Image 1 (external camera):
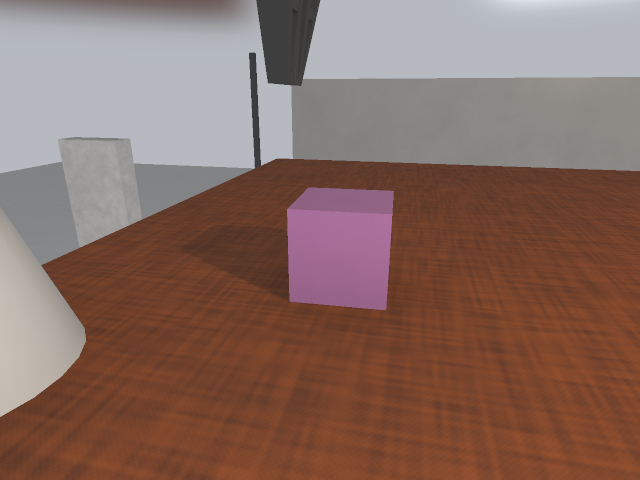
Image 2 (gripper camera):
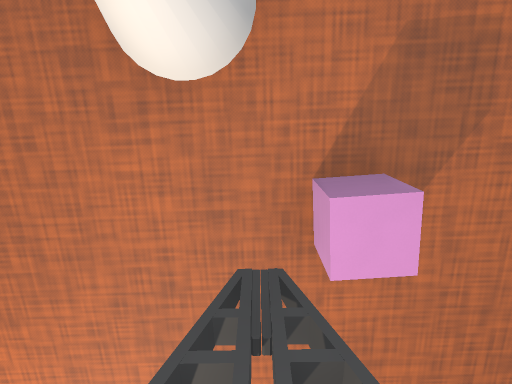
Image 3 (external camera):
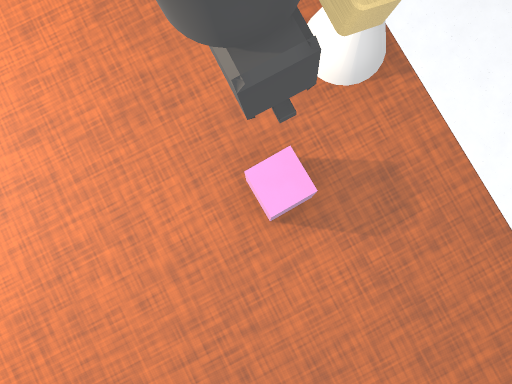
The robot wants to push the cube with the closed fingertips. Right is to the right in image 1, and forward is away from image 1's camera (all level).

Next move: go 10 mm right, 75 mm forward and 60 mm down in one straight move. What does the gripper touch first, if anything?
The cube
